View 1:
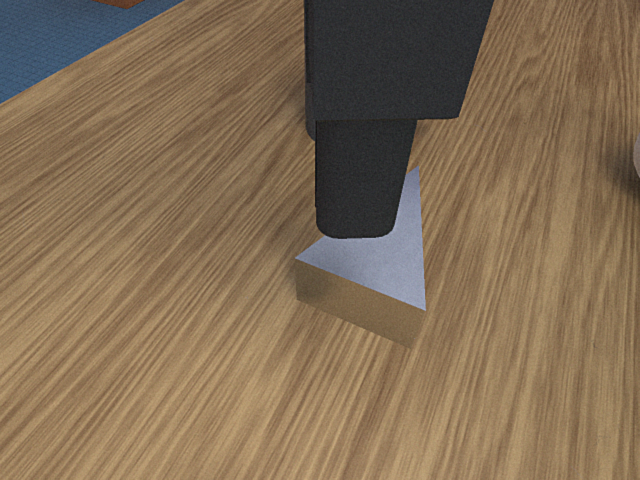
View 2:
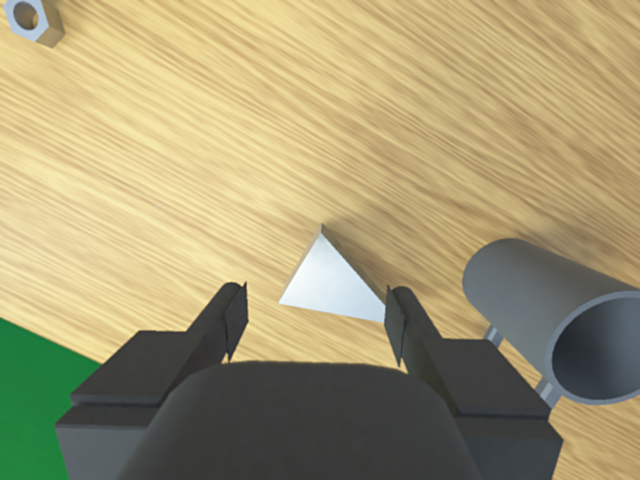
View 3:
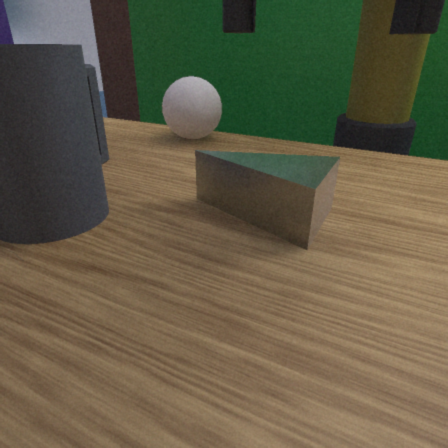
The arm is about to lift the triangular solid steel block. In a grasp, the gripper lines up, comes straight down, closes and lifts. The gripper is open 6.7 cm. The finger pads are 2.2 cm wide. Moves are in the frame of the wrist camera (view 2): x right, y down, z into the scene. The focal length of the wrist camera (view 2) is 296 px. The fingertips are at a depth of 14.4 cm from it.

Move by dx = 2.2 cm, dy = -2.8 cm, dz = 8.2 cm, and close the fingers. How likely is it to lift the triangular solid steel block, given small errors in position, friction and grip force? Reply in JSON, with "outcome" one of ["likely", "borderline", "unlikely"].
{"outcome": "unlikely"}

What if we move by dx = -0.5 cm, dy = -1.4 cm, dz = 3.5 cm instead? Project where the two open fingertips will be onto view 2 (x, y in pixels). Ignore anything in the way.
(253, 266) and (364, 269)

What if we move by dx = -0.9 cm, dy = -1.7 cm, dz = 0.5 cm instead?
(233, 266) and (365, 270)

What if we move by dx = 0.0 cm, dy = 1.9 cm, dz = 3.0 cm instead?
(260, 324) and (374, 327)

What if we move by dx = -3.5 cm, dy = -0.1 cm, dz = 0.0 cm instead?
(176, 299) and (313, 303)
